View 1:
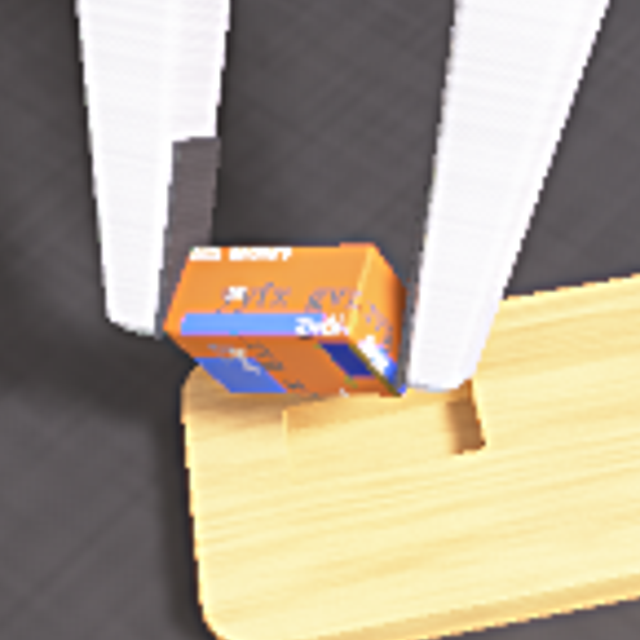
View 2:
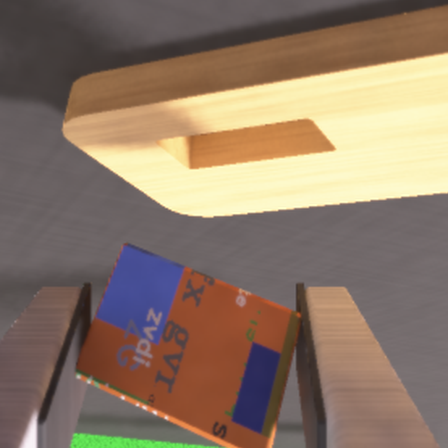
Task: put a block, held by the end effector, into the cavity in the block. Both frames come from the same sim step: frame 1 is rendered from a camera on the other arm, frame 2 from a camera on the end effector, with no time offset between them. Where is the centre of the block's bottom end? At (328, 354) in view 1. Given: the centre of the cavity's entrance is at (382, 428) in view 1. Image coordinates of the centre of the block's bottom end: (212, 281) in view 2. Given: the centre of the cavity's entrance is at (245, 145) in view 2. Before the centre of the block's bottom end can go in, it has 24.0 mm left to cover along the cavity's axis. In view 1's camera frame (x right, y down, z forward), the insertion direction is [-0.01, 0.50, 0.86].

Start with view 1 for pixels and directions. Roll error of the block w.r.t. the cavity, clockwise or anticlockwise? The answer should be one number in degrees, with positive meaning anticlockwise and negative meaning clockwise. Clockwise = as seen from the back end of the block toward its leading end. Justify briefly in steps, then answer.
Across its leading end, its midline runs from (316, 392) to (339, 316)
Matched to the cavity, that would run from (333, 389) to (322, 320)
So it's rolled about 25° clockwise
Answer: -25
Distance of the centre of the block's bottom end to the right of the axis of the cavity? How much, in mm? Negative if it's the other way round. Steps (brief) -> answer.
Leading end at (328, 354), cavity at (382, 428)
Gap along the axis ≈ 24.0 mm
Pushed straight in, it lands at (350, 433)
Its miss has a component of 32.5 px to the left
Scale that way ≈ 5.76 px/mm
Offset = 32.5 / 5.76 = 5.6 mm
Answer: -5.6
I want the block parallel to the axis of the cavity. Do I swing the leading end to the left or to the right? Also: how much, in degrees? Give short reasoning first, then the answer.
Leading end at (328, 354)
20 mm back along its center line: (266, 288)
If it were straight, that would be at (306, 278)
The difference has a component of 41.4 px to the left
At about 6.67 px/mm, that's 41.4 / 6.67 = 6.2 mm
Its back end leans asin(6.2 / 20) = 18° that way, so its leading end points to the right
Answer: 18° left
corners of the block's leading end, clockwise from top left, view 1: (256, 316), (426, 317), (403, 395), (232, 390)
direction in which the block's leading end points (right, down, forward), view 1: [0.30, 0.43, 0.85]
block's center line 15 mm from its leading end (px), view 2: (181, 379)
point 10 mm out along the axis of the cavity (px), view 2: (243, 197)
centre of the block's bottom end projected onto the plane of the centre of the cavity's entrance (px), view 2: (219, 149)
